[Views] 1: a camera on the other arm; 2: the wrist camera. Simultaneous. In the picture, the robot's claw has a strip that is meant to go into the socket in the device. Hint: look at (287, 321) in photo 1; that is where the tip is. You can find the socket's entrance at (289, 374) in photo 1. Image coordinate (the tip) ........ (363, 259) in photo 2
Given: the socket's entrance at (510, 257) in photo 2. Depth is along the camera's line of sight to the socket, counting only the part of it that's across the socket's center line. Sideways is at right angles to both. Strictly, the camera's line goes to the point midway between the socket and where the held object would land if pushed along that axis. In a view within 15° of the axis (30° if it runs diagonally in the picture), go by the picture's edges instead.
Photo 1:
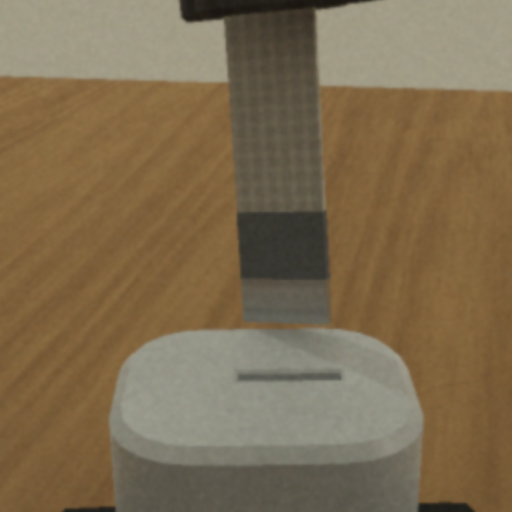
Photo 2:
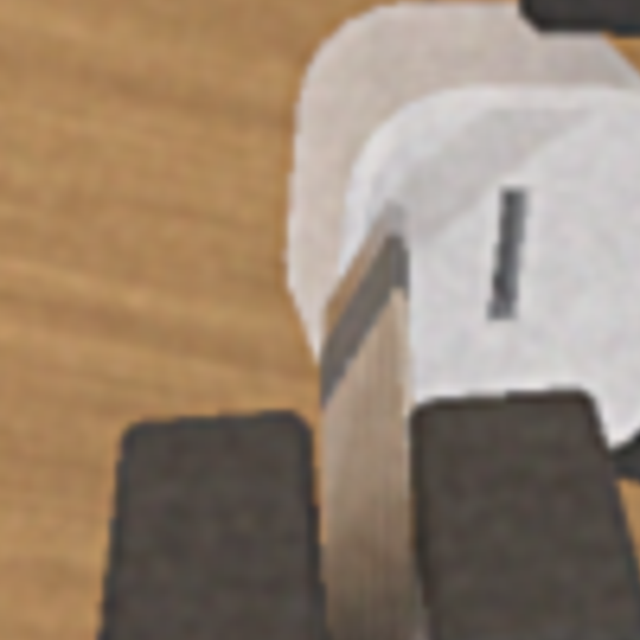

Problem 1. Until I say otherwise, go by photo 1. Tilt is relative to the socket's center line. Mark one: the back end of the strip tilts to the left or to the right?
left

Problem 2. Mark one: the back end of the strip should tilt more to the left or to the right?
right
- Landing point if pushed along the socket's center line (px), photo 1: (287, 328)

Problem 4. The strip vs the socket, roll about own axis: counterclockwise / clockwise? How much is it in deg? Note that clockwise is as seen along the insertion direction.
22 degrees clockwise

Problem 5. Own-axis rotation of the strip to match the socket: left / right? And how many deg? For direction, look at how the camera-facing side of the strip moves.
22 degrees right
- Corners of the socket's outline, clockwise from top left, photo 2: (505, 189), (531, 189), (515, 323), (490, 323)

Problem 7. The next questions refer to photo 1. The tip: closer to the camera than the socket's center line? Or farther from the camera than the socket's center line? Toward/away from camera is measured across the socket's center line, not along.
Farther
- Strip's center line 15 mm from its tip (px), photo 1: (277, 153)

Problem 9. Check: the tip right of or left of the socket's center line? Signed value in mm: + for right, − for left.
-0.2
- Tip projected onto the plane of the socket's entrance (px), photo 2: (360, 254)

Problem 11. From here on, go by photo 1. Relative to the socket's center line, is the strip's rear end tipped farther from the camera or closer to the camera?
Farther
